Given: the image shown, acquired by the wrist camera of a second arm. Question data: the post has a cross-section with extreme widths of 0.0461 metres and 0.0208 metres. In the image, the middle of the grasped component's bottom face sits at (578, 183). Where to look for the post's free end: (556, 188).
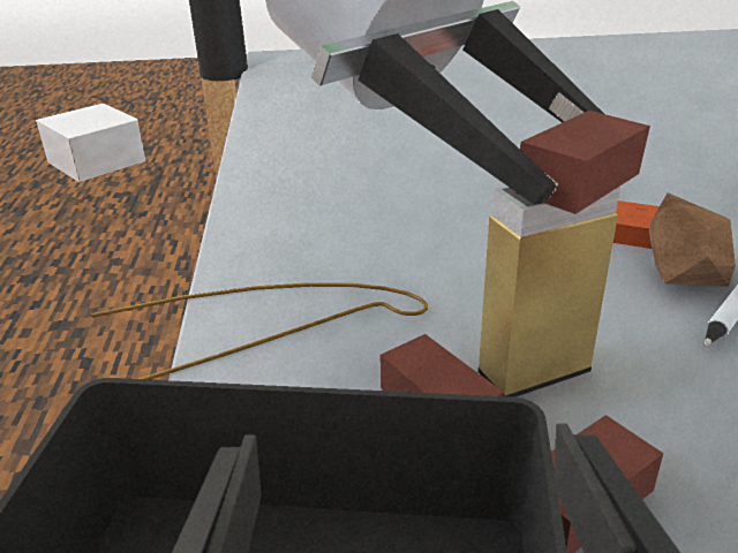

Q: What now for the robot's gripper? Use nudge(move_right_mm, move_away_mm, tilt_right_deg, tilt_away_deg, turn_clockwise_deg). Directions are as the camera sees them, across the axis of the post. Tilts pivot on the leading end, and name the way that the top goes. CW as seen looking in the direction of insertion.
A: nudge(-8.0, 5.5, -2, -1, 23)
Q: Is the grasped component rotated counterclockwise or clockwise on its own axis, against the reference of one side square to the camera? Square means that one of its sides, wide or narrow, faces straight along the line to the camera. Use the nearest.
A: clockwise
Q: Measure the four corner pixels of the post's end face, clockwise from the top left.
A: (493, 189), (586, 168), (620, 186), (523, 209)
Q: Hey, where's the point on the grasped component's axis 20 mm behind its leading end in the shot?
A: (587, 134)
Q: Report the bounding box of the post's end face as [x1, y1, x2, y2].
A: [493, 168, 620, 209]
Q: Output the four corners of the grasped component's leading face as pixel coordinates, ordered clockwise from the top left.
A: (513, 193), (580, 157), (639, 174), (575, 214)
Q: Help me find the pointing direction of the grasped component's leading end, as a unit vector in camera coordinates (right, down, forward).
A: [-0.02, 0.86, 0.52]
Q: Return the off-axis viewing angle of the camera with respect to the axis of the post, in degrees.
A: 66°
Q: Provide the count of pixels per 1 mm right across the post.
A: 2.6
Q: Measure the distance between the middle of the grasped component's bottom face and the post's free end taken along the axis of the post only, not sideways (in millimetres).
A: 5.1 mm
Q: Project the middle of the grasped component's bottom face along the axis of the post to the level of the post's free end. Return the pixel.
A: (576, 195)
